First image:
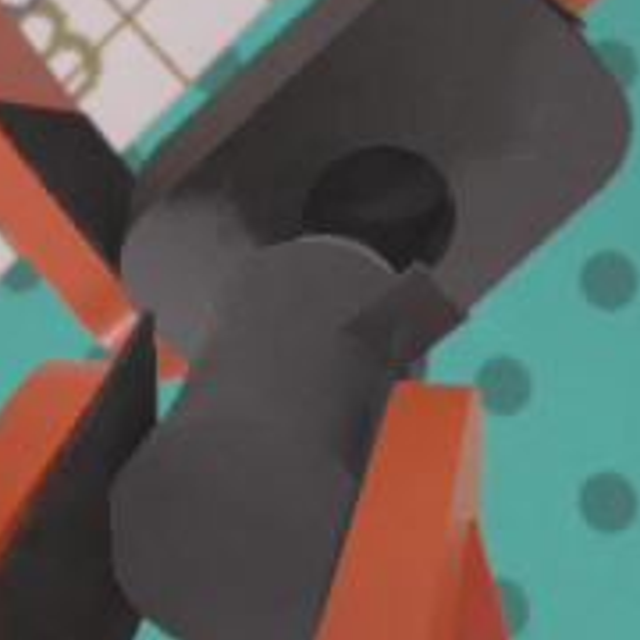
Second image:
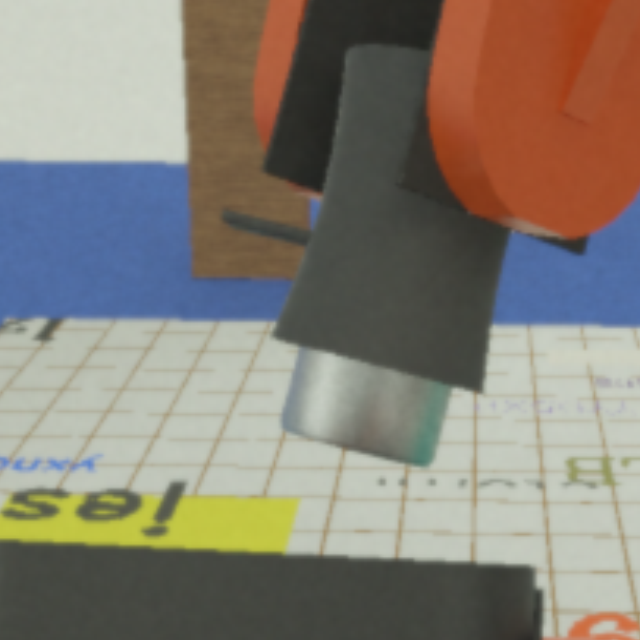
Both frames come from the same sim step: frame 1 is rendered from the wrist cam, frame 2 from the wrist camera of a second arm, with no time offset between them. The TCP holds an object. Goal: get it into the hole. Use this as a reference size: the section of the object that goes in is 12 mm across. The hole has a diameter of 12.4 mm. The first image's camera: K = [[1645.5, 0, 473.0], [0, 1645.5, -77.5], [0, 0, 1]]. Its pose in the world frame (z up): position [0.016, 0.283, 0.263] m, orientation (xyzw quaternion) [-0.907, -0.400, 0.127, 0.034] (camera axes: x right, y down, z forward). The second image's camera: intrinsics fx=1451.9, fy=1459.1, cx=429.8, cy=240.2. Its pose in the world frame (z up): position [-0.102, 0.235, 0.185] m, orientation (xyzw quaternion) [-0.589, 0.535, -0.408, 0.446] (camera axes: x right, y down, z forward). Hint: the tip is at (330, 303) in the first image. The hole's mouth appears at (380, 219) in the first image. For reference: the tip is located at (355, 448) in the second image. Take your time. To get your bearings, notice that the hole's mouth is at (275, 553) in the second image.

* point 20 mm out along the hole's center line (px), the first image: (402, 328)
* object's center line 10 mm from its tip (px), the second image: (389, 318)
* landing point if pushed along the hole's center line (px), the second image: (348, 557)
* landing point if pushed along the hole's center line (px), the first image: (325, 261)

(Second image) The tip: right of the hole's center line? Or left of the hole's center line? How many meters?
0.0054 m right

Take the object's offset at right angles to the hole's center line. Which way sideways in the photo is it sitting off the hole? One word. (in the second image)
right

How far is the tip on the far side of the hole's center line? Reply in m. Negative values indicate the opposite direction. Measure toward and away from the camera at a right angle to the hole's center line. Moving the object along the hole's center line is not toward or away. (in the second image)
-0.0013

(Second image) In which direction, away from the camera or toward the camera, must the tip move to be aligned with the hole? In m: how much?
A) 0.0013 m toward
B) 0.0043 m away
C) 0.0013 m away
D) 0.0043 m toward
C

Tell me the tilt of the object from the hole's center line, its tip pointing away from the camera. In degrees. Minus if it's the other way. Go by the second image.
7.8

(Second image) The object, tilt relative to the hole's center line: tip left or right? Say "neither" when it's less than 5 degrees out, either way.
left

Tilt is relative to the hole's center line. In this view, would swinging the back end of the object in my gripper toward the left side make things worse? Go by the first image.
Yes

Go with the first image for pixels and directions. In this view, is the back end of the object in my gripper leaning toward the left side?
Yes
